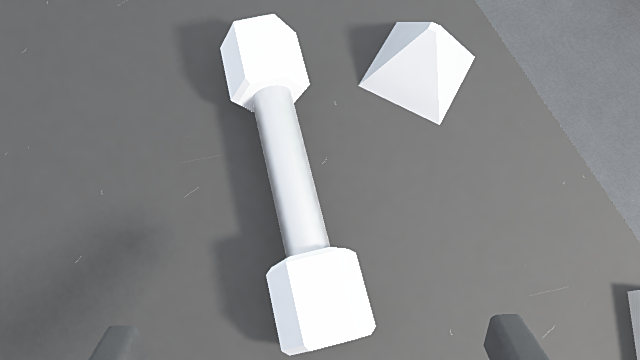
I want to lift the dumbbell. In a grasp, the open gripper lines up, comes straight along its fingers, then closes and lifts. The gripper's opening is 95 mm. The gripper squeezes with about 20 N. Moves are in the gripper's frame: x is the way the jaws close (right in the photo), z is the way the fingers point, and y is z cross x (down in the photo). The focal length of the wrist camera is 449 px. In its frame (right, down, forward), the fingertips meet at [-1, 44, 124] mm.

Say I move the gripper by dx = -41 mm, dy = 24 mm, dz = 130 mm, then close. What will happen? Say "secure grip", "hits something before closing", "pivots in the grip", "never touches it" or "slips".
secure grip

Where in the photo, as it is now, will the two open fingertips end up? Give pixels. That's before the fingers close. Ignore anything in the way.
[151, 181] and [324, 176]

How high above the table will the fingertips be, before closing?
25 mm
